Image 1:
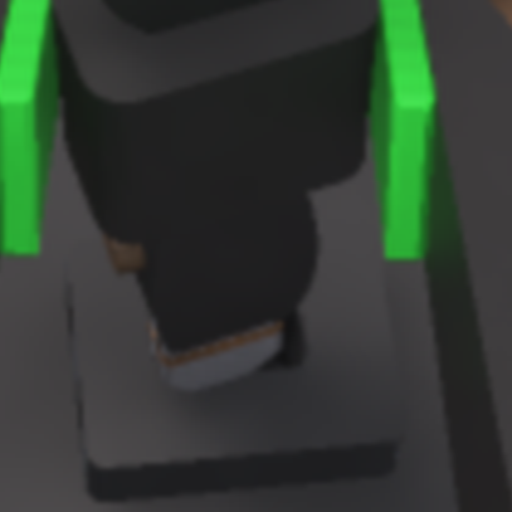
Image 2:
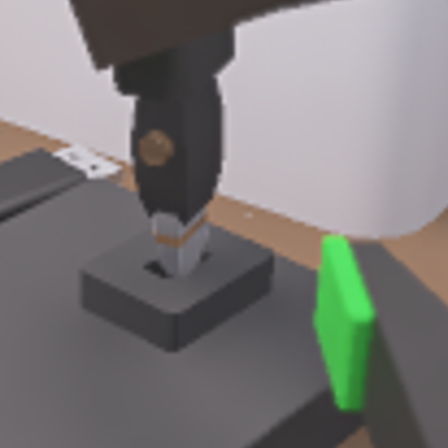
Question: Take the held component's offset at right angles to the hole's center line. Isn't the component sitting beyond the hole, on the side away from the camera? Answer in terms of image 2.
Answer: No

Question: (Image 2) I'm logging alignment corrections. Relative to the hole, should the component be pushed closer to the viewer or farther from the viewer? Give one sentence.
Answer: It should be pushed farther from the viewer.

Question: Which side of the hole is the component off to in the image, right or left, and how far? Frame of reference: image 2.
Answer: Right, 0.8 mm

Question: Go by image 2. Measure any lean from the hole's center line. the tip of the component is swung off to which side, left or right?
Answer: right

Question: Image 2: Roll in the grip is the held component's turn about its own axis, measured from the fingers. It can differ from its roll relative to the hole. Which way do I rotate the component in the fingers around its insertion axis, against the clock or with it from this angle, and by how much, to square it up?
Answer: With the clock, 21°

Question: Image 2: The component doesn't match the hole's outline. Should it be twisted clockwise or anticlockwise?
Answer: clockwise
